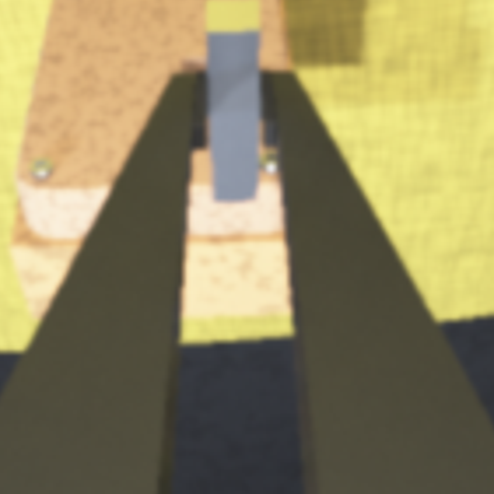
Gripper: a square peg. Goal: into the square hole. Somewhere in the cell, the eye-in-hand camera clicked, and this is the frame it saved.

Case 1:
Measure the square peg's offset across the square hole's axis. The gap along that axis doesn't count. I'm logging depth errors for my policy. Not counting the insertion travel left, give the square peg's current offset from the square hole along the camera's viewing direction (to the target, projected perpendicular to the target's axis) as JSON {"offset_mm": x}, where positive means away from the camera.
{"offset_mm": -38.9}
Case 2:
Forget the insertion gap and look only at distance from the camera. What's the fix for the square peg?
Move it away from the camera.
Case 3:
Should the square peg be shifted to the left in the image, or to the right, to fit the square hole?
It should be shifted to the left.
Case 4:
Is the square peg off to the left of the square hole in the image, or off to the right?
It's off to the right.
